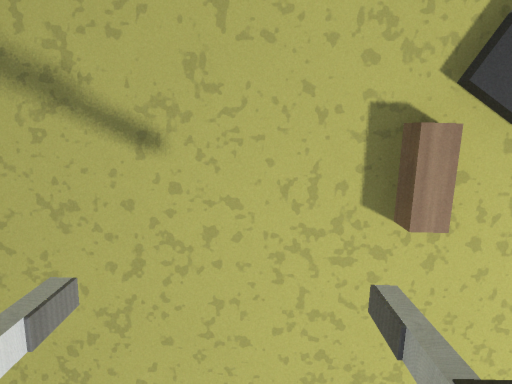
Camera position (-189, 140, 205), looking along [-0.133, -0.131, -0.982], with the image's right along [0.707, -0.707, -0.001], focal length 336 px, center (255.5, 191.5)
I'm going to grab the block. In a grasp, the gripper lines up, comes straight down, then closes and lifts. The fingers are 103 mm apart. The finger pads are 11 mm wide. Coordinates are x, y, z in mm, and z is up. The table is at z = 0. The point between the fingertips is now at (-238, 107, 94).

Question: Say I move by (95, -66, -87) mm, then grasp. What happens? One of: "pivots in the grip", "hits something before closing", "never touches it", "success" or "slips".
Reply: success

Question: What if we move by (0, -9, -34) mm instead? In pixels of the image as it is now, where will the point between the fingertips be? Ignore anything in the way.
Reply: (245, 271)

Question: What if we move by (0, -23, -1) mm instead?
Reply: (268, 332)

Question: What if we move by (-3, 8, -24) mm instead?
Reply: (210, 259)
